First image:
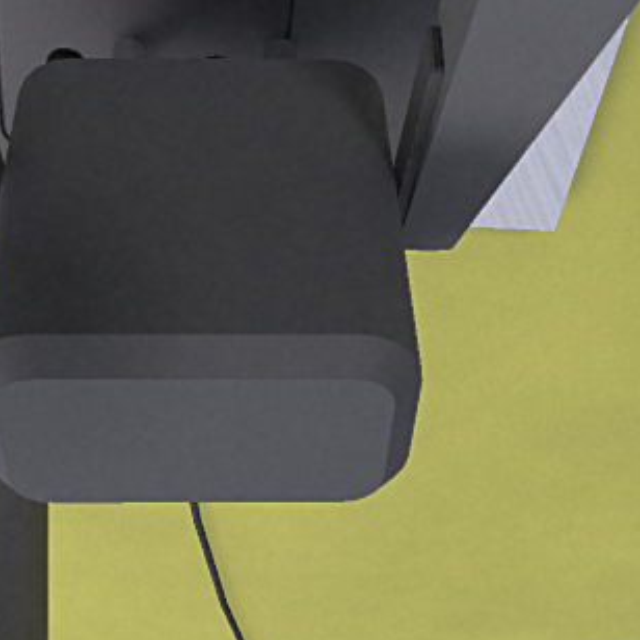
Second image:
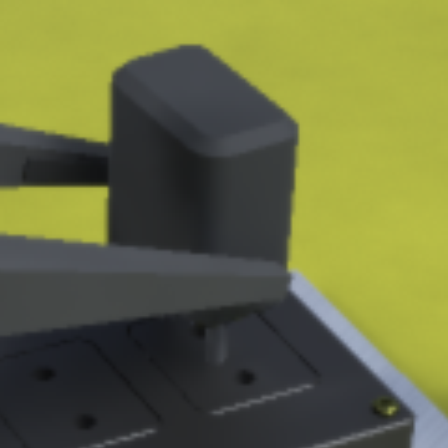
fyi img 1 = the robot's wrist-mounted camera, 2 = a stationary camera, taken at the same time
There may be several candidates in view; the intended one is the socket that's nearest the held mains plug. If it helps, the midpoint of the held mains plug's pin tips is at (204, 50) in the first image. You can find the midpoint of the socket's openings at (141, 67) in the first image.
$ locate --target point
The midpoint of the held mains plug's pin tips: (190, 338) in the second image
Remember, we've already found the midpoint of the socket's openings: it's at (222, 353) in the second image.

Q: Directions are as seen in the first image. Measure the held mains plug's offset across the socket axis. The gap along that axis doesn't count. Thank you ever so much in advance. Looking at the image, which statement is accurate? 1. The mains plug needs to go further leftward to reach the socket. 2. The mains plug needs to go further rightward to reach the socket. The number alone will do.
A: 1
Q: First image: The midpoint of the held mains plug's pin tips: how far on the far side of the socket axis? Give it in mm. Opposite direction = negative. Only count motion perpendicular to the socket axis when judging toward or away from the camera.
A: -3.4
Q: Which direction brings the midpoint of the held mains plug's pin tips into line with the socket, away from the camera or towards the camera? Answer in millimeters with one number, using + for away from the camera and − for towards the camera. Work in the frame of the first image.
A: +3.4
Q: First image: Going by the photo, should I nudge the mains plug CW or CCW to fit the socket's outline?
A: Nudge it 3.5° CW.
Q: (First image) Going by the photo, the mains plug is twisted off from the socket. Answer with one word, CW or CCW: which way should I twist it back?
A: CW
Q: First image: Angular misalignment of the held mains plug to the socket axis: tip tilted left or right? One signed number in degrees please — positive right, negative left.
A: 0.0
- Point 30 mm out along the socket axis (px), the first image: (127, 234)
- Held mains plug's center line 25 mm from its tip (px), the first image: (201, 185)
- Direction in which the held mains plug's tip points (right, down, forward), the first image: [-0.01, -0.71, 0.71]
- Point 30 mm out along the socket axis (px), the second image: (230, 232)
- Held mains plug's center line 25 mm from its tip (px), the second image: (196, 238)
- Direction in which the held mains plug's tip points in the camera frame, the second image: [-0.02, 0.77, 0.64]
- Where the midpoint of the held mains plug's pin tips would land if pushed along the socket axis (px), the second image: (190, 338)
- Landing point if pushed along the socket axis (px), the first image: (204, 49)
